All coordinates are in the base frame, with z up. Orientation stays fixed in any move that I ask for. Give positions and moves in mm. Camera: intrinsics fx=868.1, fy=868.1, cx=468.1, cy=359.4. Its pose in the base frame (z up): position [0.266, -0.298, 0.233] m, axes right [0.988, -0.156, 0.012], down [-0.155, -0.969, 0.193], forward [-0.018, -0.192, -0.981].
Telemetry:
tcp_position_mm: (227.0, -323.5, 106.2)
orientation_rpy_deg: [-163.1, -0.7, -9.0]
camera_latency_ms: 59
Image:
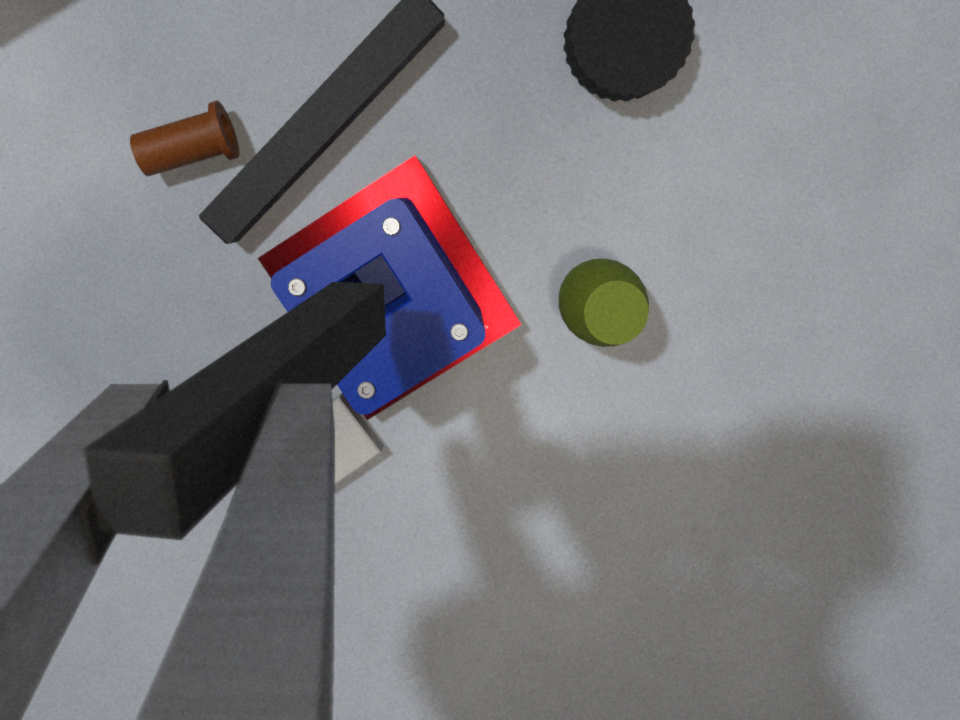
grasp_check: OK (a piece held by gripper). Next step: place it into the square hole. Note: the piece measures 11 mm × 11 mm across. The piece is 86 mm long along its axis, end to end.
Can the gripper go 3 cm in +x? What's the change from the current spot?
(30.0, 0.0, 0.0)
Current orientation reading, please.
[-163.1, -0.7, -9.0]
